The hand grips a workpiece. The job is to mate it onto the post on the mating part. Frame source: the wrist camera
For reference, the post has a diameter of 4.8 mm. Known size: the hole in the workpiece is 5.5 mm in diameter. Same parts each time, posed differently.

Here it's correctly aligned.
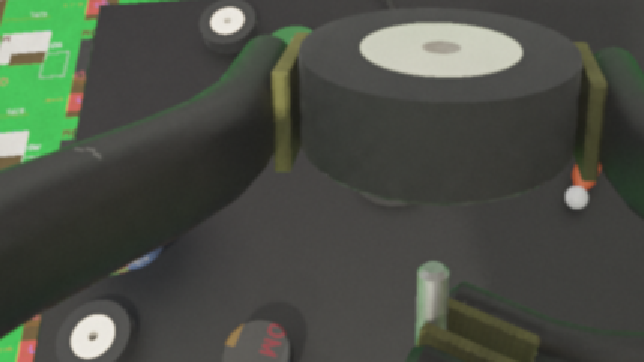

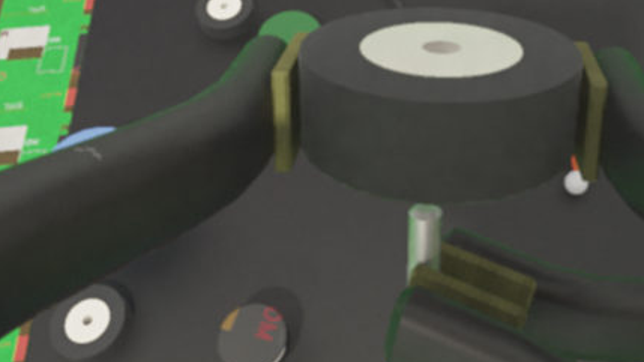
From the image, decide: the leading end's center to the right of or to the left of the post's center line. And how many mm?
right, 1 mm
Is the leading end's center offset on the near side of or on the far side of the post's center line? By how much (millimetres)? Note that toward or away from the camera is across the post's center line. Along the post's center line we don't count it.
far side, 1 mm
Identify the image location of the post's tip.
(425, 207)

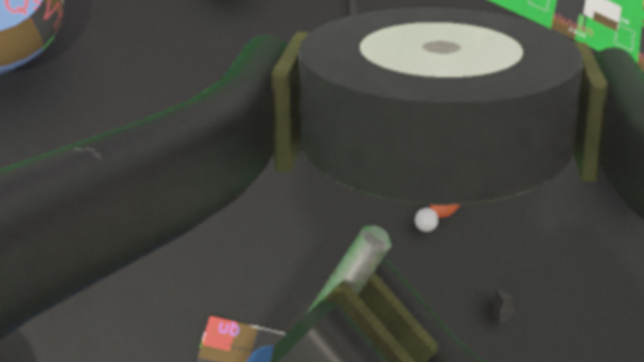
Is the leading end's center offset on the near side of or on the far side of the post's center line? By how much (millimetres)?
far side, 3 mm
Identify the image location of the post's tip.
(379, 233)
